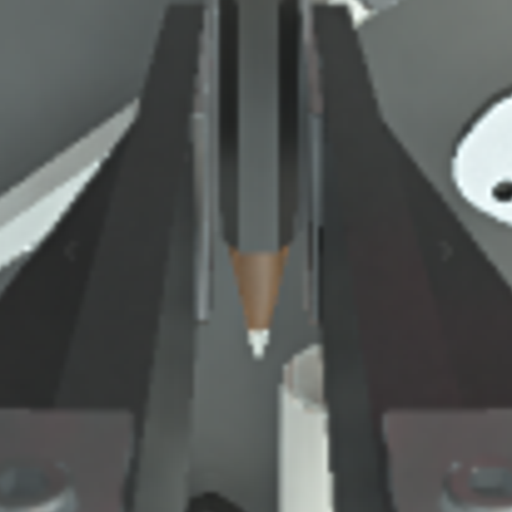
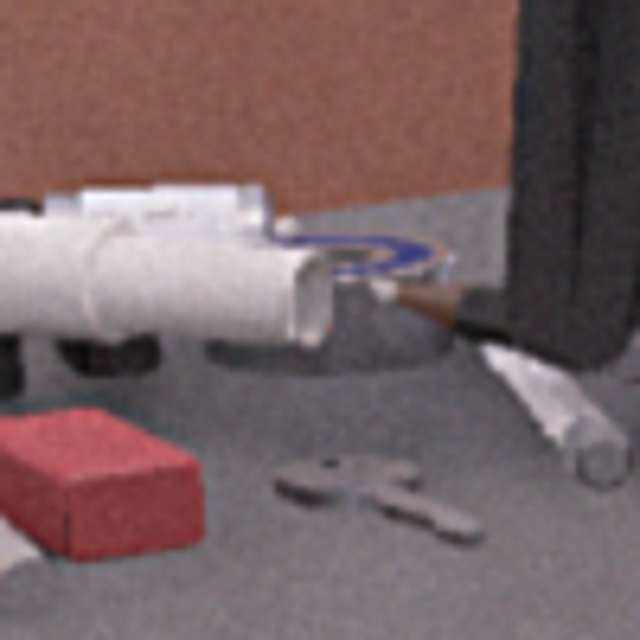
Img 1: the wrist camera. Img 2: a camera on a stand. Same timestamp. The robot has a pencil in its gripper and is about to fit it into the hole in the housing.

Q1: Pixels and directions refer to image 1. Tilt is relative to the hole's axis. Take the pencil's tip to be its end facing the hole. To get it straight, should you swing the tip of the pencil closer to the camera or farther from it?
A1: farther
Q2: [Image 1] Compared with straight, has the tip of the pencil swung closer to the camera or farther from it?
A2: closer
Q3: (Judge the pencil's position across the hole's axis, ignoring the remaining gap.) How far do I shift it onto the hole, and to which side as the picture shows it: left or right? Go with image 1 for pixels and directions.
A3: 11.2 mm to the right
